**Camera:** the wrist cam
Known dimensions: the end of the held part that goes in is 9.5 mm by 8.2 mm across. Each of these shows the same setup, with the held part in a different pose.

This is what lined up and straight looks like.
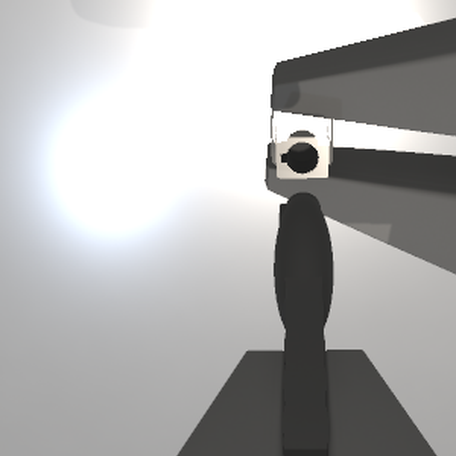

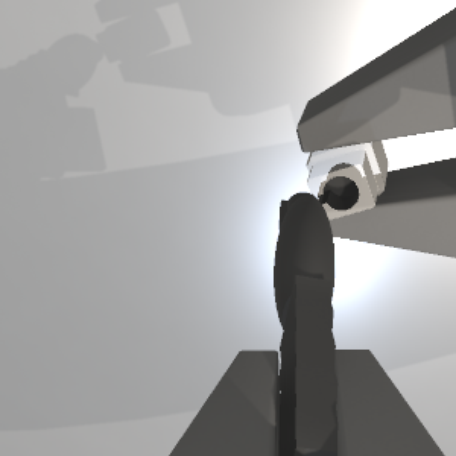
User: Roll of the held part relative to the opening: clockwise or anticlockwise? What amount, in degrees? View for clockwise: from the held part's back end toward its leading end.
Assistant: clockwise, 33°

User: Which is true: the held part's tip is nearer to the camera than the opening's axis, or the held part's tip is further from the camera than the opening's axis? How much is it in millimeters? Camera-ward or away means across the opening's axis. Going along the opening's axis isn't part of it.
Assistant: further, 4.8 mm
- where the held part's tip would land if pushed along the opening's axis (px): (305, 202)
